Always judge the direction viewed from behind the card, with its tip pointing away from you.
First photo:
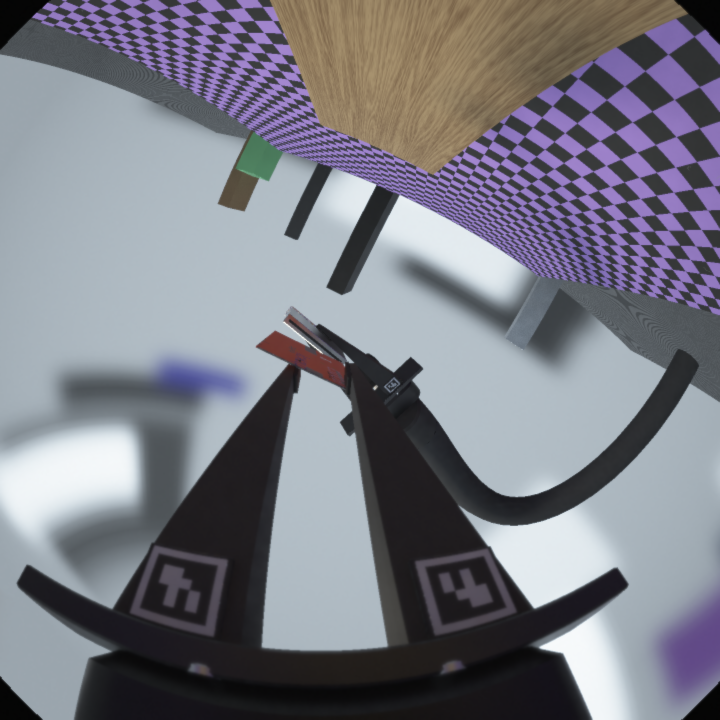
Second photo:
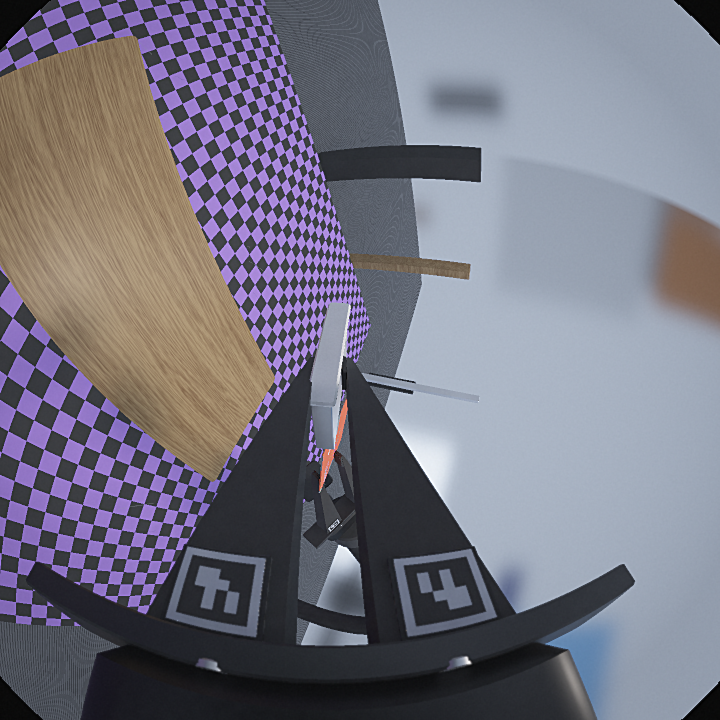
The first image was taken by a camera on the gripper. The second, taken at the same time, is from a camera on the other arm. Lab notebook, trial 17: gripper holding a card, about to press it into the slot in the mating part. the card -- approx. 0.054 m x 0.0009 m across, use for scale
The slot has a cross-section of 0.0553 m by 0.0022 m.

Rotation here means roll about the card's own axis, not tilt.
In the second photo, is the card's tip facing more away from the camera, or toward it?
toward
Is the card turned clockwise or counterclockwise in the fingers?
clockwise
